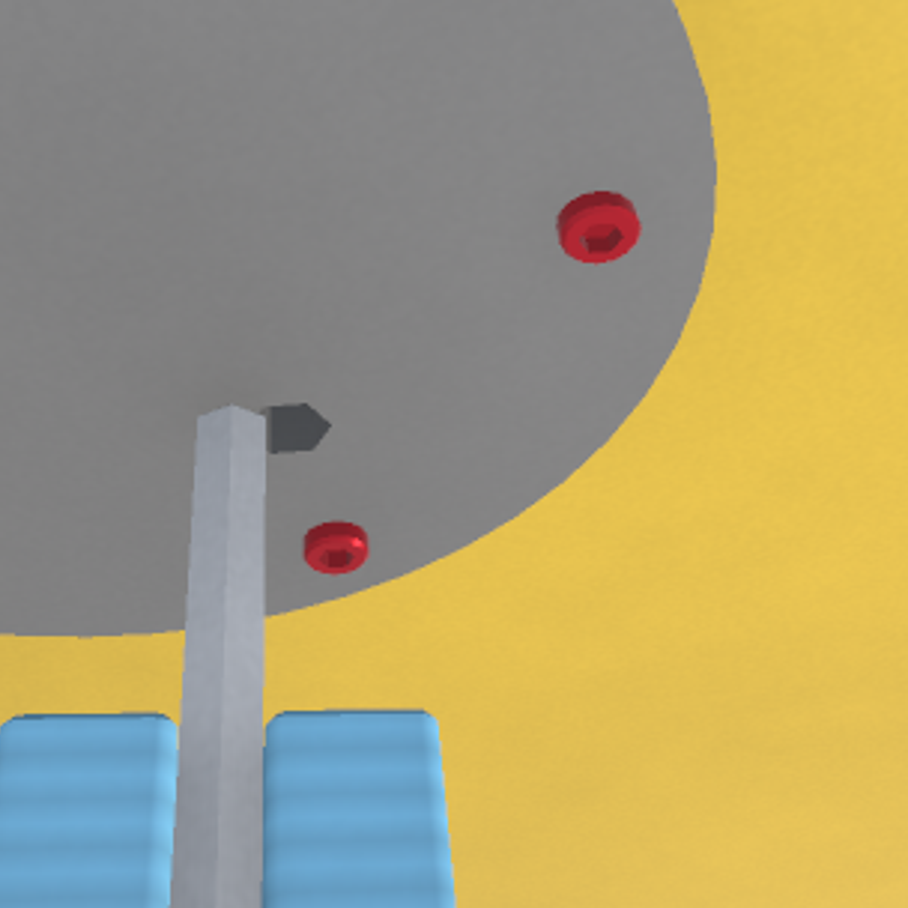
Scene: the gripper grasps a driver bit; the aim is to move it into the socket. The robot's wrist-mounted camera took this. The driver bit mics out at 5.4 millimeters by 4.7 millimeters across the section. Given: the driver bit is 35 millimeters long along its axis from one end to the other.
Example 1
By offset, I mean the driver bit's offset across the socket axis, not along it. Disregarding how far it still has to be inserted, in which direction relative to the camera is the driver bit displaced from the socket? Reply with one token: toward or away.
toward
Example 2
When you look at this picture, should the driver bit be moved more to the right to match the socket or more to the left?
right
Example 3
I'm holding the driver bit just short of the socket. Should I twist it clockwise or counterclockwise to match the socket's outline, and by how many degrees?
Clockwise, 22 degrees.
